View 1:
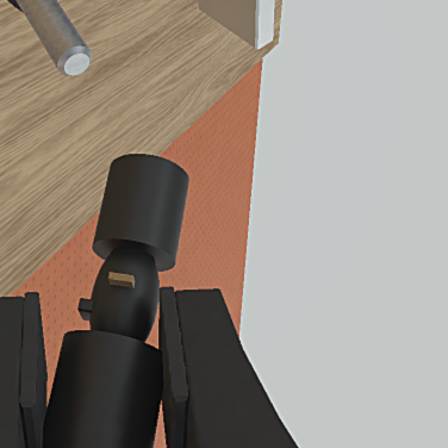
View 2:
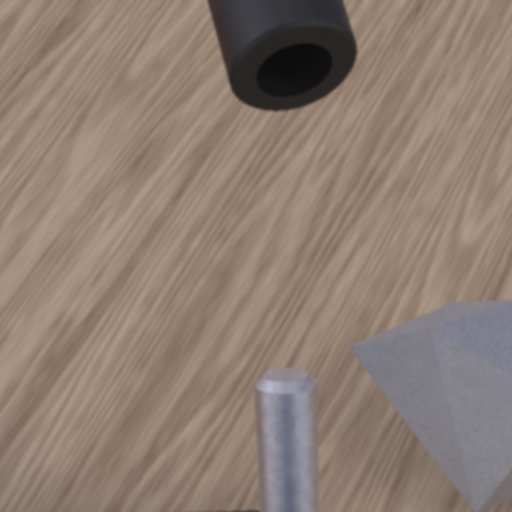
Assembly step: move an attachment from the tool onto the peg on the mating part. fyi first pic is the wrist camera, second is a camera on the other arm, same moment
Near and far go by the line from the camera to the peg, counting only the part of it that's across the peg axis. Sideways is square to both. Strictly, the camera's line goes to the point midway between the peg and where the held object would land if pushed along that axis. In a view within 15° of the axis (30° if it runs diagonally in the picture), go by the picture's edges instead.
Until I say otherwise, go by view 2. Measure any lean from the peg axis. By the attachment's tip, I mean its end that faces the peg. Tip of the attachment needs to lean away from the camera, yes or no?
Yes
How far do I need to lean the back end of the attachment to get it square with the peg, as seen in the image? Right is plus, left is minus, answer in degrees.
12°
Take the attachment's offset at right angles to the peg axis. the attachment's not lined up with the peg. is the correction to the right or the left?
to the left
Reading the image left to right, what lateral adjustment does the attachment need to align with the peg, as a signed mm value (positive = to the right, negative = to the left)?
-1.5 mm
